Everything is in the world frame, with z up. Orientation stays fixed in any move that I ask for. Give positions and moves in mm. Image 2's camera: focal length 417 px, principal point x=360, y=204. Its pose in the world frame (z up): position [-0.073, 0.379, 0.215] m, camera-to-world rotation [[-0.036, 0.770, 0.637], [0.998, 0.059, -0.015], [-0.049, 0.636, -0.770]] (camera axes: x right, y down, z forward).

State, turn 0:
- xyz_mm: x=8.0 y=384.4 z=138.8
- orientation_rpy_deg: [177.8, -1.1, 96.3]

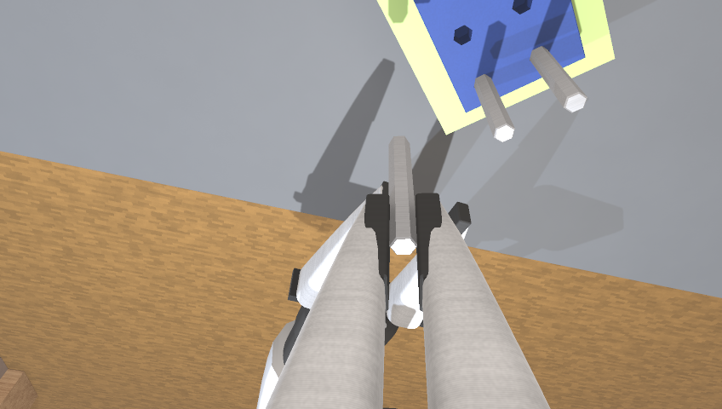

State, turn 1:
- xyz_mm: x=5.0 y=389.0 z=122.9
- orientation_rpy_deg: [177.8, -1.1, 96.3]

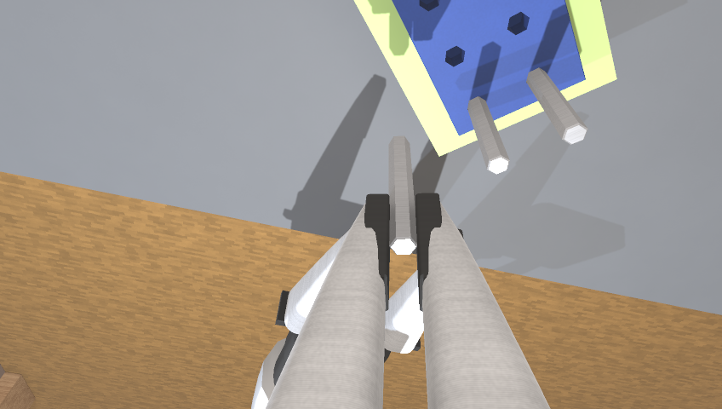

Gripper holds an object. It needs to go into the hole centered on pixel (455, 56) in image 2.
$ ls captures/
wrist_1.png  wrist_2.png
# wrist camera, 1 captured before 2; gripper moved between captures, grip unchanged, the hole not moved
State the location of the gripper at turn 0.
x=8.0 y=384.4 z=138.8

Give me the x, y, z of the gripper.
x=5.0 y=389.0 z=122.9

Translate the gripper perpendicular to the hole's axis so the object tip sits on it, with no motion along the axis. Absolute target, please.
x=-17.3 y=408.3 z=122.9

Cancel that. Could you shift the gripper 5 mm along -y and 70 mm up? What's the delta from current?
x=0.0 y=-5.0 z=70.0
